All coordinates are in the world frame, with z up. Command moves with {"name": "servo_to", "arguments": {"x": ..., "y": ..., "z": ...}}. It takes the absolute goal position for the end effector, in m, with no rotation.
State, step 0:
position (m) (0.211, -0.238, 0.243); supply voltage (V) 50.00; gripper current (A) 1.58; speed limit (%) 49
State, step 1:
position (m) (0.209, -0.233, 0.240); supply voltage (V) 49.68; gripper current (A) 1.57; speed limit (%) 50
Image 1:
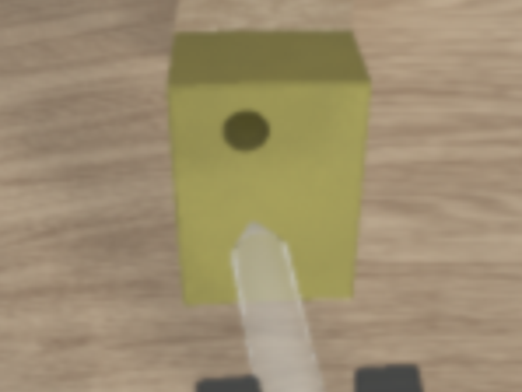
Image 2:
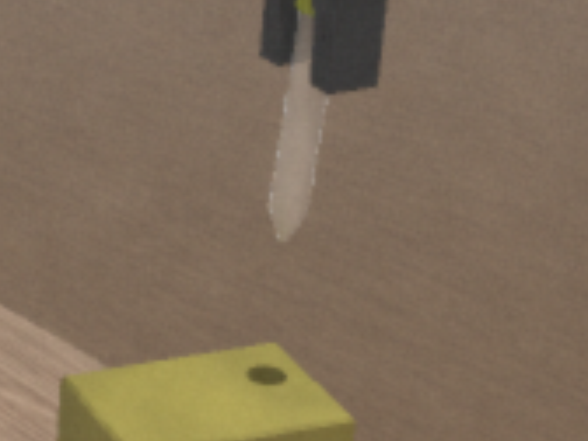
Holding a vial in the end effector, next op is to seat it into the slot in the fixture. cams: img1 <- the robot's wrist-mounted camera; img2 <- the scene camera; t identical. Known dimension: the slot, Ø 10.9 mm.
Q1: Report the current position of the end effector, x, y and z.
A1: (0.209, -0.233, 0.240)
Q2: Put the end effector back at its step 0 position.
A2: {"name": "servo_to", "arguments": {"x": 0.211, "y": -0.238, "z": 0.243}}
